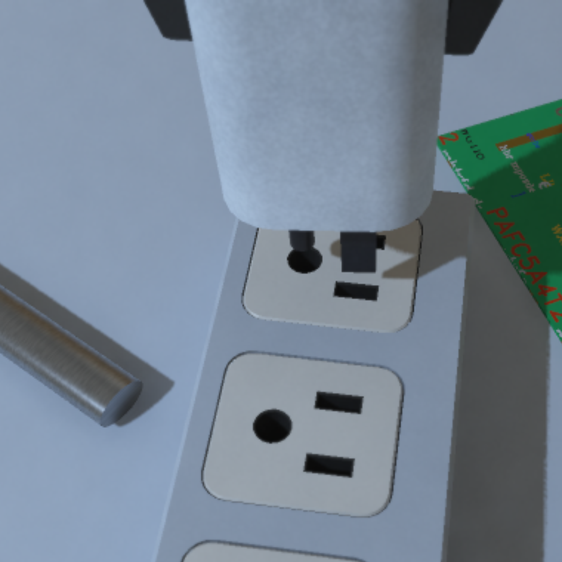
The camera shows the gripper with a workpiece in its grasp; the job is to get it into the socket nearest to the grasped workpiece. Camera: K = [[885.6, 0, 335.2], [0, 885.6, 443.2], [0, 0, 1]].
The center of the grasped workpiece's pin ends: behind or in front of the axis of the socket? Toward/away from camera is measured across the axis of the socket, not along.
in front
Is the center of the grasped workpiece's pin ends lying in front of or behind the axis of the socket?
in front
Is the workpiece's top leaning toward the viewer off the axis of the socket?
no
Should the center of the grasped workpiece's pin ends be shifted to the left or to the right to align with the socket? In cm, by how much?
right, 0.01 cm
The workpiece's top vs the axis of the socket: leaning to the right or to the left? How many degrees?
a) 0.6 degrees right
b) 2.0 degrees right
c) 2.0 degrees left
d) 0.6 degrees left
c
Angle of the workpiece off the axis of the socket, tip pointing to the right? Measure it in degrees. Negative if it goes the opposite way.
2.0
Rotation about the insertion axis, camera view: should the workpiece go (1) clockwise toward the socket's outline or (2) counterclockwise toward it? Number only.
1
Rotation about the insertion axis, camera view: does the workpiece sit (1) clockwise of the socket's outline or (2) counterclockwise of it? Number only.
2
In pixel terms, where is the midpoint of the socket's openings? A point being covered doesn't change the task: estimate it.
(334, 262)
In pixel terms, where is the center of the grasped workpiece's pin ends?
(333, 244)
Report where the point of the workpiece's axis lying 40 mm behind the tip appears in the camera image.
(323, 59)
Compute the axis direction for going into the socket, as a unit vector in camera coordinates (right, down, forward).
[0.00, 0.47, 0.88]
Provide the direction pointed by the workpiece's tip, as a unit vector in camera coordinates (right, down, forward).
[0.04, 0.50, 0.87]
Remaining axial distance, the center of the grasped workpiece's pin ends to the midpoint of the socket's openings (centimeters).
0.70 cm
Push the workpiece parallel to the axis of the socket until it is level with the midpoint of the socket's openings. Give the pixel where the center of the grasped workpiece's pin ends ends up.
(333, 268)
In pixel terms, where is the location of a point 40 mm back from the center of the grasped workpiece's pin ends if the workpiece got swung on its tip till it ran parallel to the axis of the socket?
(332, 64)
